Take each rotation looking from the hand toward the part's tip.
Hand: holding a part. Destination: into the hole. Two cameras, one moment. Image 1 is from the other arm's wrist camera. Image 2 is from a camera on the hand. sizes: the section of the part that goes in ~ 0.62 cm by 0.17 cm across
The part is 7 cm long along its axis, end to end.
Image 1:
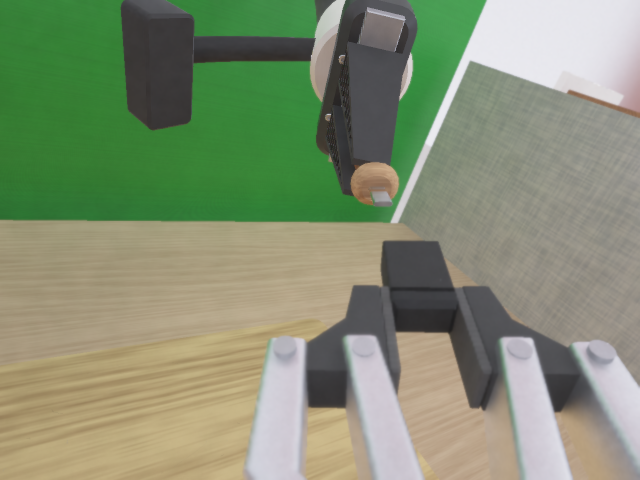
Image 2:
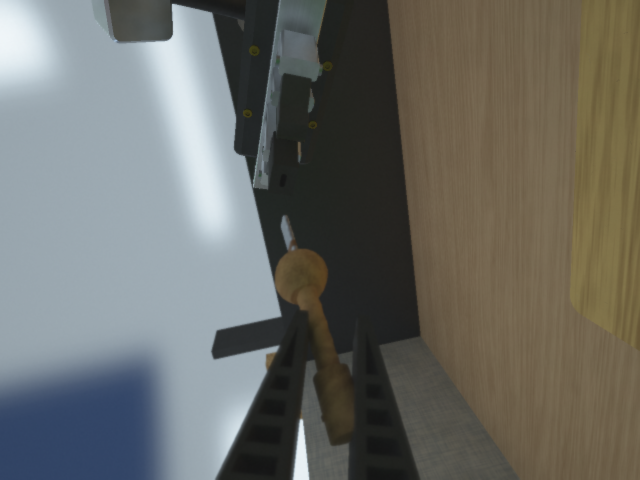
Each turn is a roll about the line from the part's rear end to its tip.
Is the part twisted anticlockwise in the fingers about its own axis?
no
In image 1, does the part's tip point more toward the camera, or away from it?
toward
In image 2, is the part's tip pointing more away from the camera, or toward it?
away
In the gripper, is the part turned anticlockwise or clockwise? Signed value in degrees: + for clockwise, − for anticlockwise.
13
